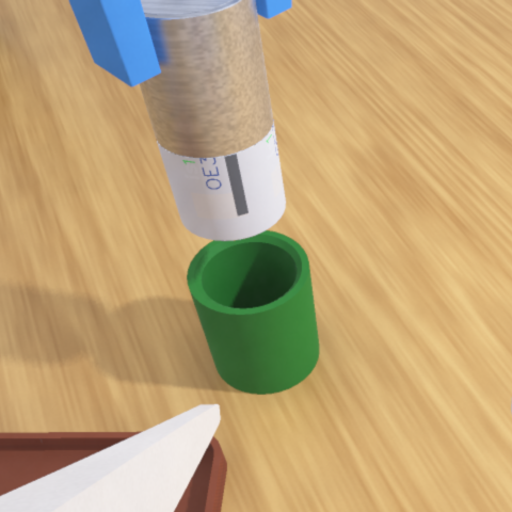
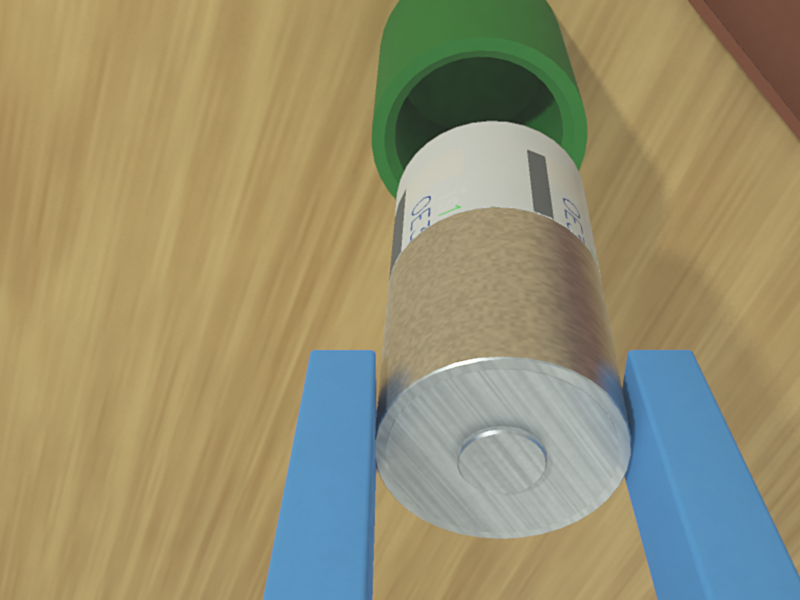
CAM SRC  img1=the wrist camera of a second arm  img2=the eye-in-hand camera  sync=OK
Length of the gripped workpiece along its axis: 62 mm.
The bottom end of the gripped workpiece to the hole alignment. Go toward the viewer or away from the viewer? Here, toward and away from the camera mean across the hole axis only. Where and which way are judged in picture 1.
Away

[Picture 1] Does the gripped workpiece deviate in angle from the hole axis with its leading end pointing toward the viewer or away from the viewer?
Toward
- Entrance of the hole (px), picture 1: (248, 269)
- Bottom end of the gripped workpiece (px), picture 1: (233, 208)
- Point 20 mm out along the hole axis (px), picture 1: (237, 223)
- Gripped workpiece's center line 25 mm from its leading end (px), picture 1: (216, 132)
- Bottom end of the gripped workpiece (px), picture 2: (489, 204)
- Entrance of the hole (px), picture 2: (479, 141)
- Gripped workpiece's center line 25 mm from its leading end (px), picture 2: (493, 289)
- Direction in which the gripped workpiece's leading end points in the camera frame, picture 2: [0.05, -0.60, 0.79]
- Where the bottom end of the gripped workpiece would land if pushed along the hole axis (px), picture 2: (482, 138)
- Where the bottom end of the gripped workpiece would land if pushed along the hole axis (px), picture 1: (247, 271)

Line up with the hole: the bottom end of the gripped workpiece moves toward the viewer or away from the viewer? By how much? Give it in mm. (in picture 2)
0.6 mm away
